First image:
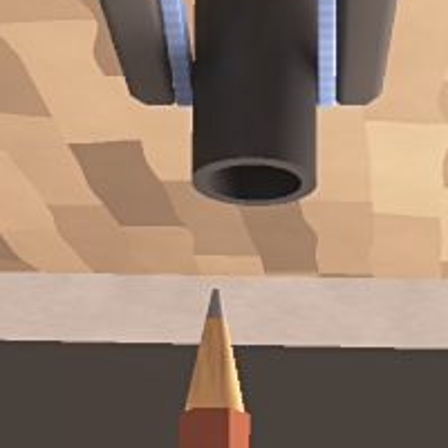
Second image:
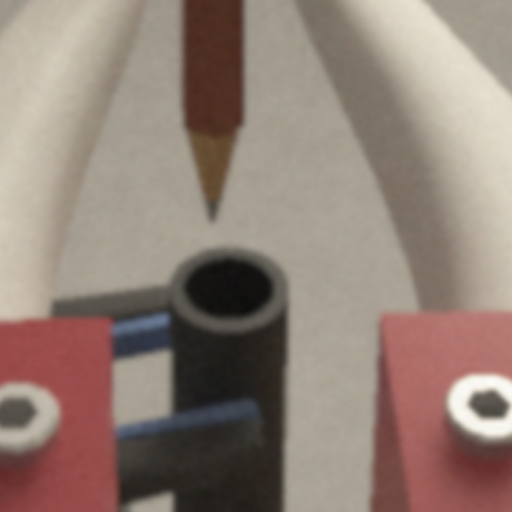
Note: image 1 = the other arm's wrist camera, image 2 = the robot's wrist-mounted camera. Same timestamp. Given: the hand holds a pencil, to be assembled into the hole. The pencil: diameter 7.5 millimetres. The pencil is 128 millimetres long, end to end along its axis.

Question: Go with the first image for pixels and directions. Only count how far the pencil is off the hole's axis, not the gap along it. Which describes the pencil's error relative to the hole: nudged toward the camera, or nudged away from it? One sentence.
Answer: It's nudged toward the camera.

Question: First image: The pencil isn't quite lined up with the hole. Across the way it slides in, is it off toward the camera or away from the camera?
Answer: toward

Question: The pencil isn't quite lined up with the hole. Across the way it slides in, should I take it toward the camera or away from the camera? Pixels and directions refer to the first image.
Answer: away

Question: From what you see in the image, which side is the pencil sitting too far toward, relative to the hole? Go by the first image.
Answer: The left

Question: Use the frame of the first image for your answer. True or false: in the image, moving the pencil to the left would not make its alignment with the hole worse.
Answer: False
